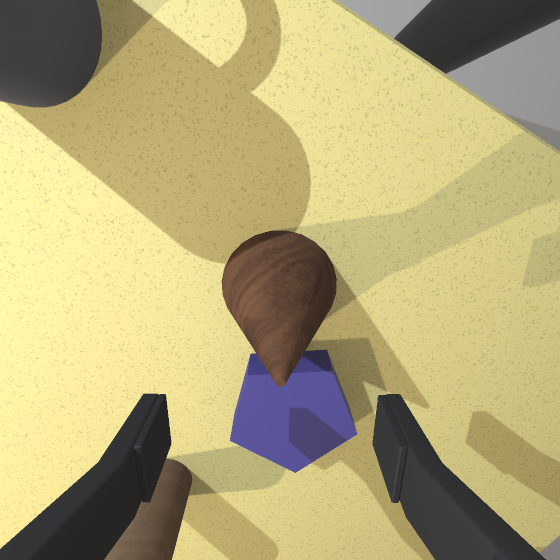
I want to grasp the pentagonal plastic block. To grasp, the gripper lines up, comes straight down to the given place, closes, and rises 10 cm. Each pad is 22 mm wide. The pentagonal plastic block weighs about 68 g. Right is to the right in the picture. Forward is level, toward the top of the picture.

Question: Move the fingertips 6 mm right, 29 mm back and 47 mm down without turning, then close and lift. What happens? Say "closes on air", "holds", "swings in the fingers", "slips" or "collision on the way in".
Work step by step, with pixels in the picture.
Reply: Open fingertips: (213, 401) and (357, 401)
Their height above the table: 32 mm
Way in: clear.
Between the pads: nothing. They close 10 mm short of it.
Answer: closes on air

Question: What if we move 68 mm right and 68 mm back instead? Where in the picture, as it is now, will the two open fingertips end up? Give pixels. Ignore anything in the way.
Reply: (346, 549) and (520, 549)

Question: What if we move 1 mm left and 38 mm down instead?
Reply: (191, 361) and (352, 362)

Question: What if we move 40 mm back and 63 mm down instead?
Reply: (208, 398) and (339, 399)

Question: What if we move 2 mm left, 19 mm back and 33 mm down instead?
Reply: (189, 402) and (348, 403)
